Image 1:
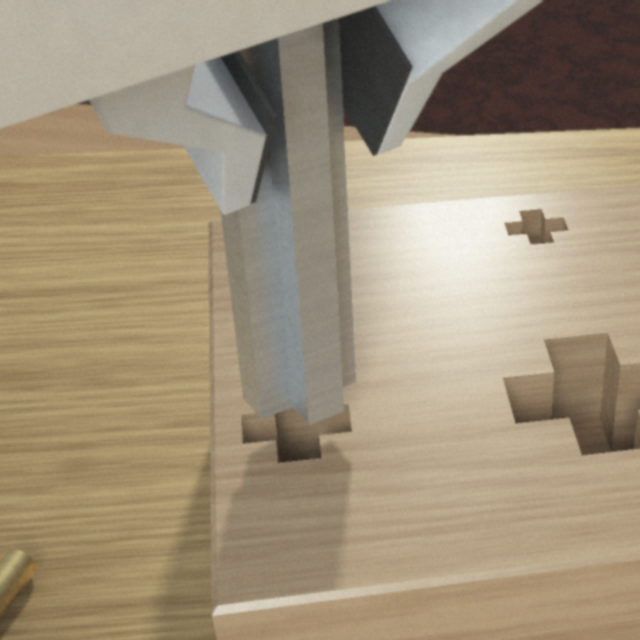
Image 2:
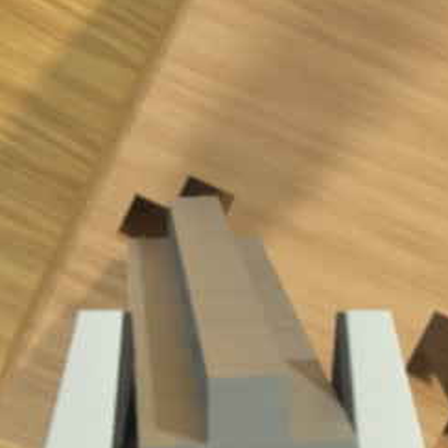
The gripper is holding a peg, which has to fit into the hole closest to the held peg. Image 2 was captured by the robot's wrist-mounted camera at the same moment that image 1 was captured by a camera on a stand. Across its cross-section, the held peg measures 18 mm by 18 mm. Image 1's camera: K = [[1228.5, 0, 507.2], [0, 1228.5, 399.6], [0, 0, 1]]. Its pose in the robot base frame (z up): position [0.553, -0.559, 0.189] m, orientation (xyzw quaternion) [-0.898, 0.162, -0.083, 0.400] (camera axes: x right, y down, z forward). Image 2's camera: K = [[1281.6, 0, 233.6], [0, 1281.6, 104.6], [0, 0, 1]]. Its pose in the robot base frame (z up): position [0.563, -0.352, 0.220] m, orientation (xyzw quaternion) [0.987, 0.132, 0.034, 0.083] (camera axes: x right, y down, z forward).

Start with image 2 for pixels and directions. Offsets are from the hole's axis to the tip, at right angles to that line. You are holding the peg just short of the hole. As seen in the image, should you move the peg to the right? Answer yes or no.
No
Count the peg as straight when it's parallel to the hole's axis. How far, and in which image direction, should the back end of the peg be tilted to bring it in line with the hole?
3° to the left
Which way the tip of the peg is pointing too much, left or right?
It points too much to the left.
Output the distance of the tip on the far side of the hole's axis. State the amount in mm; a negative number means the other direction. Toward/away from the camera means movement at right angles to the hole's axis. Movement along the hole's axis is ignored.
0
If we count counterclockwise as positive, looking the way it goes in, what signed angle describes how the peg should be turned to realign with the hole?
-26°
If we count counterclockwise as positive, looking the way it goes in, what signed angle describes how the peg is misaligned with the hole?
26°
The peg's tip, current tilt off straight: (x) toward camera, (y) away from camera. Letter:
y
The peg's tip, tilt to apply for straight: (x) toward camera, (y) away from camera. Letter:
x
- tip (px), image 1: (300, 390)
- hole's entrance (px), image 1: (296, 423)
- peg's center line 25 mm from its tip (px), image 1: (289, 264)
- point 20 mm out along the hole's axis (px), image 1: (284, 333)
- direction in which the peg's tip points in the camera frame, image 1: [-0.04, 0.78, 0.62]
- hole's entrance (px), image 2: (184, 243)
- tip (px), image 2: (193, 261)
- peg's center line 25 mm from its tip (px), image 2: (207, 314)
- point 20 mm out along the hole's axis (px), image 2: (185, 286)
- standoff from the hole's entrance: 7 mm
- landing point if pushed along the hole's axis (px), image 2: (192, 245)
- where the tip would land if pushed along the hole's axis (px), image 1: (304, 422)
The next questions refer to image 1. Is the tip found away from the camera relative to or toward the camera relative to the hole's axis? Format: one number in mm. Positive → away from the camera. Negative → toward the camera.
0
